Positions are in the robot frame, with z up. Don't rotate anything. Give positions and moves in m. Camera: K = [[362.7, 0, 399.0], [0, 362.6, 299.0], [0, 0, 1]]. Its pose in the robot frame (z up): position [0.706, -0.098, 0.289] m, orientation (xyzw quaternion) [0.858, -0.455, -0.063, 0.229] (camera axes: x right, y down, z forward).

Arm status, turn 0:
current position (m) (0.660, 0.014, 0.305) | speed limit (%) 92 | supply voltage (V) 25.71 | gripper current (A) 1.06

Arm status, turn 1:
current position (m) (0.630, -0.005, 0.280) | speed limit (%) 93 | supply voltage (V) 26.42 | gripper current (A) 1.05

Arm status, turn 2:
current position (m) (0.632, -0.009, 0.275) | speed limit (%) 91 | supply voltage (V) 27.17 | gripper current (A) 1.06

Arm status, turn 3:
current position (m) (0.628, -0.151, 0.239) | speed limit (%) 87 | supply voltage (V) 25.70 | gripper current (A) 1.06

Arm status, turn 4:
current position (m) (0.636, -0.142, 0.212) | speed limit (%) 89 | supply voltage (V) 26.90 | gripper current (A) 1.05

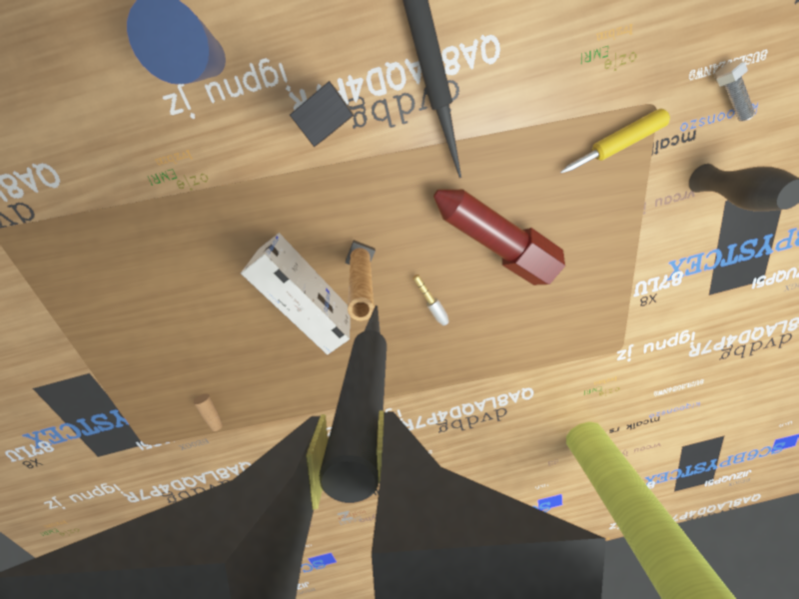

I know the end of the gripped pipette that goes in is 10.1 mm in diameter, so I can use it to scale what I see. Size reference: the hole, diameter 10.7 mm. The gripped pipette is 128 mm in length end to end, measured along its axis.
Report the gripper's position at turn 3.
(0.628, -0.151, 0.239)
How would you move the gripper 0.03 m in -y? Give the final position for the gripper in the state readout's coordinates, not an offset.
(0.636, -0.172, 0.212)
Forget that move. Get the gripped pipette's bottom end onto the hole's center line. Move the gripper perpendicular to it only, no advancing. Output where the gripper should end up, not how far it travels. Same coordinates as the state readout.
(0.628, -0.137, 0.212)
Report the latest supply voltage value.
26.90 V
